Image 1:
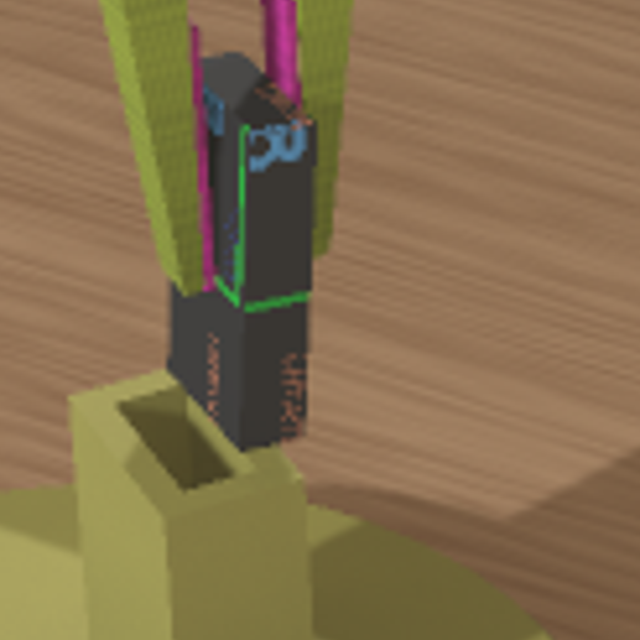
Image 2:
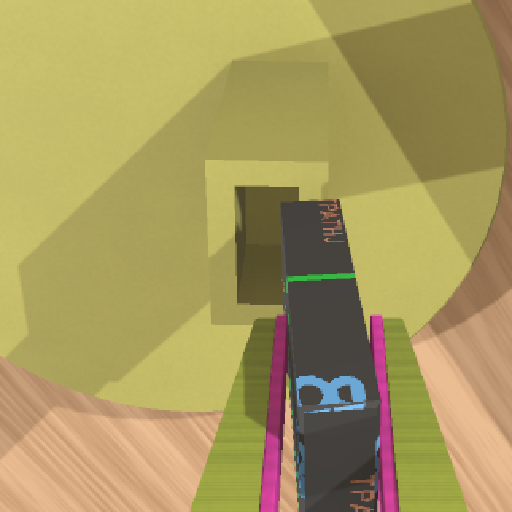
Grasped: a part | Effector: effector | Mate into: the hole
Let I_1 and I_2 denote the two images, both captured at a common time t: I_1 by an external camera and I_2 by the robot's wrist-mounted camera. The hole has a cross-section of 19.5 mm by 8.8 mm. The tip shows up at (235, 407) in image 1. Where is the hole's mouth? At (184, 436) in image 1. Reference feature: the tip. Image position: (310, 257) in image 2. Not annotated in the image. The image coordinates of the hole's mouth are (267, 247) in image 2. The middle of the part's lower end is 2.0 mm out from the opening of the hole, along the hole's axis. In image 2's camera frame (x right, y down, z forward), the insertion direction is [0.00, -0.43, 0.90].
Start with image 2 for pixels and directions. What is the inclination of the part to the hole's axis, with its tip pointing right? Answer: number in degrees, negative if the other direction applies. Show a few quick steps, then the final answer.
Tip at (310, 257)
30 mm back along its center line: (331, 414)
If it were straight, that would be at (305, 416)
The difference has a component of 26.1 px right
At about 9.32 px/mm, that's 26.1 / 9.32 = 2.8 mm
Its tail end leans asin(2.8 / 30) = 5° that way, so its tip points left
Answer: -5
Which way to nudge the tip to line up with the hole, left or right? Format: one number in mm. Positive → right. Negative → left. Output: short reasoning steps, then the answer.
Tip at (310, 257), hole at (267, 247)
Gap along the axis ≈ 2.0 mm
Pushed straight in, it lands at (310, 249)
Its miss has a component of 43.5 px right
Scale that way ≈ 7.15 px/mm
Offset = 43.5 / 7.15 = 6.1 mm
Answer: -6.1
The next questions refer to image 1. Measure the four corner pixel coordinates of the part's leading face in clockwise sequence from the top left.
(172, 375), (229, 363), (299, 439), (241, 452)
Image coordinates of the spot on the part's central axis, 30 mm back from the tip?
(243, 164)
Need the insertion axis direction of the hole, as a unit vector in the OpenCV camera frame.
[0.05, 0.89, 0.46]
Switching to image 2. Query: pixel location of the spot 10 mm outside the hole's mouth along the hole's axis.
(262, 290)
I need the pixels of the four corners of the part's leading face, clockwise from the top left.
(283, 203), (335, 200), (335, 308), (286, 311)
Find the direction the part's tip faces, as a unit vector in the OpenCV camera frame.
[-0.09, -0.43, 0.90]
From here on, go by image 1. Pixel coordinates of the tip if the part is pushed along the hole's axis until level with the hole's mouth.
(236, 422)
